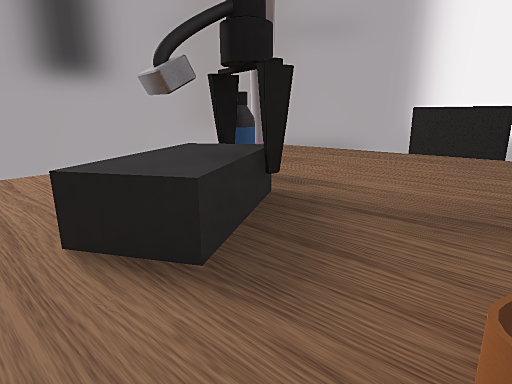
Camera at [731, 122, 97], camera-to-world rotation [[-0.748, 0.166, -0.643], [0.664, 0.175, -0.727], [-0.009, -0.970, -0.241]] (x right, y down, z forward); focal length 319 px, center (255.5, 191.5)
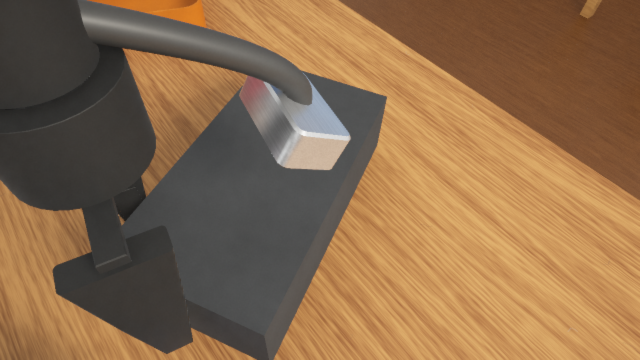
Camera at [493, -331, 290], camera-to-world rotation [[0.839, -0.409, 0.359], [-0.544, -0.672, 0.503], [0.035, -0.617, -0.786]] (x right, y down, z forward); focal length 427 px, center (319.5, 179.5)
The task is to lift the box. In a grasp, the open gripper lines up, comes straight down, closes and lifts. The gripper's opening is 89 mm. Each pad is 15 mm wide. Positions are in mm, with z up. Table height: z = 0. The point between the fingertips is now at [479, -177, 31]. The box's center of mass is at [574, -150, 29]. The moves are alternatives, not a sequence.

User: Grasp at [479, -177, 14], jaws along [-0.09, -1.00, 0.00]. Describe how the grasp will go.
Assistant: It slips out as the fingers close.

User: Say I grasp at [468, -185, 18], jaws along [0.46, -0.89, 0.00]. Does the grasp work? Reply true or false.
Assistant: false

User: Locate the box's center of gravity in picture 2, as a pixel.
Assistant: [267, 188]
